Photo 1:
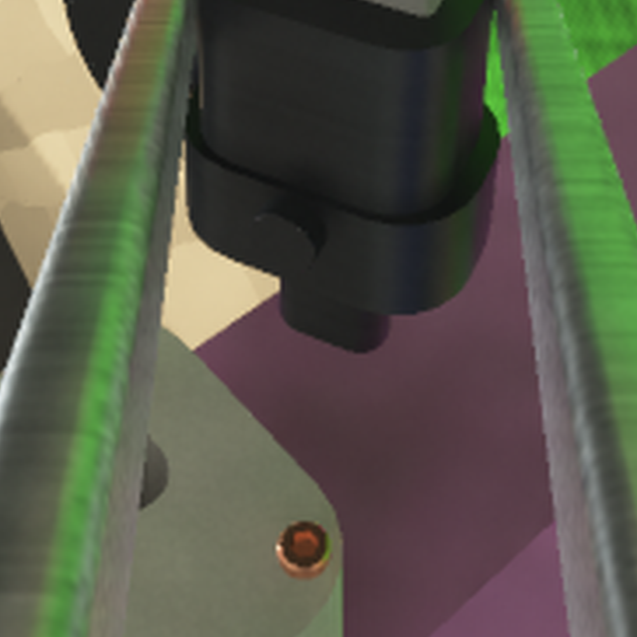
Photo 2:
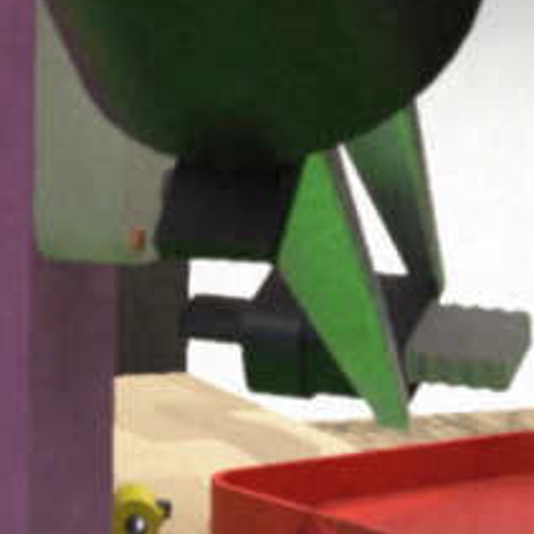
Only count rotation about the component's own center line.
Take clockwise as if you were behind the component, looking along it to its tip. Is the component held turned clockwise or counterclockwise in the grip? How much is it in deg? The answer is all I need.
23.9° clockwise
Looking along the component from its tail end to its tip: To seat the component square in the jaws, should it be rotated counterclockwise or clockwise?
Counterclockwise
